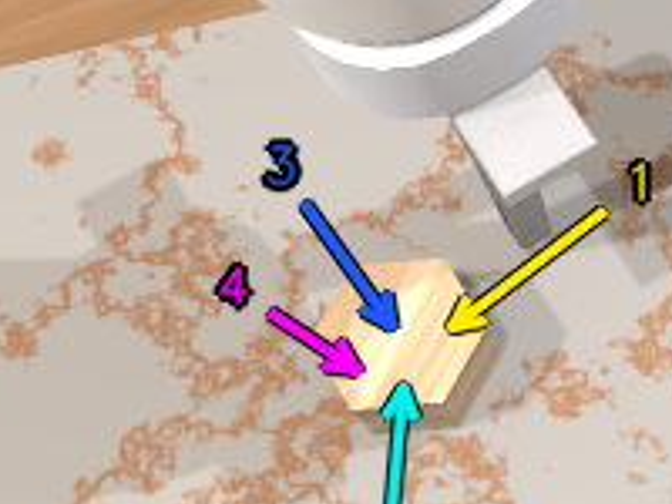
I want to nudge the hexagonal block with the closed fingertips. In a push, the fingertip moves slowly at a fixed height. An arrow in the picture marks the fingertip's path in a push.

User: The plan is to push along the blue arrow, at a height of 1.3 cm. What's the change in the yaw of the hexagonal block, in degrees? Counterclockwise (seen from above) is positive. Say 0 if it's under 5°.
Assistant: 0

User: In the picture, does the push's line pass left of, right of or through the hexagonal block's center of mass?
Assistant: Through it

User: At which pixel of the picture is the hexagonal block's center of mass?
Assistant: [408, 347]

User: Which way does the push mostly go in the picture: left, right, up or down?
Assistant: down

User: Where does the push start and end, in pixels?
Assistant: From [306, 205] to [391, 325]
